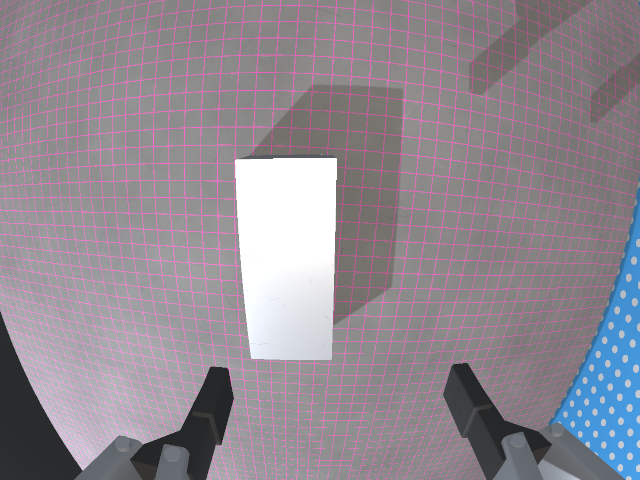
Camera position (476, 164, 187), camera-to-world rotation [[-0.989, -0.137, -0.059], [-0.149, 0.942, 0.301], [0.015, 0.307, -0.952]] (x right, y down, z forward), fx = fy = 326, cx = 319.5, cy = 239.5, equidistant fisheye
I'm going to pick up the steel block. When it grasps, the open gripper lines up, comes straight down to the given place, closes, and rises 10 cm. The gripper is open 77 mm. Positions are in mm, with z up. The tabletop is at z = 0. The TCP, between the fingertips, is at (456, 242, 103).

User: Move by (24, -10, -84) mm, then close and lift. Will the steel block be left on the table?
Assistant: No.

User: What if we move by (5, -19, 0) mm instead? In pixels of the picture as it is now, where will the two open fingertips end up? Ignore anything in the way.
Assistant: (217, 339) and (452, 337)

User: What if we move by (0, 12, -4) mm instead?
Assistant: (233, 398) and (433, 395)

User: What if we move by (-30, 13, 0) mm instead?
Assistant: (312, 418) and (497, 400)
